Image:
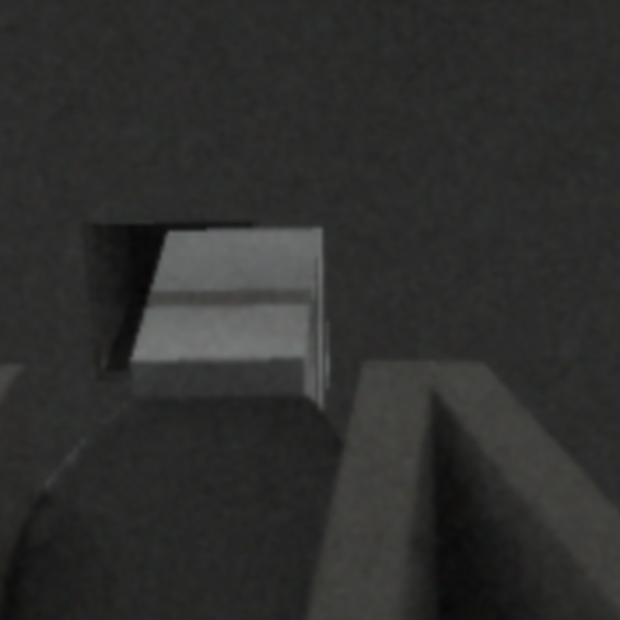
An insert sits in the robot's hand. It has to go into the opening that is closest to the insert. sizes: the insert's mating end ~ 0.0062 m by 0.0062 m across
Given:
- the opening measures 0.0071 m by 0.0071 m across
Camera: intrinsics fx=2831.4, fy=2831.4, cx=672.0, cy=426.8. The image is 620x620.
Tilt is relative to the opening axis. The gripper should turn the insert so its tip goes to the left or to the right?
So the tip goes to the right.

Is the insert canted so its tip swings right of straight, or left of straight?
Left

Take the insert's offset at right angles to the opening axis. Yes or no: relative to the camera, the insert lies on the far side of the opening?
No

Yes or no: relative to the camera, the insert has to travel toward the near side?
No

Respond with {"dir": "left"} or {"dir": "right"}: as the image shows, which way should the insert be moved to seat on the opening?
{"dir": "left"}
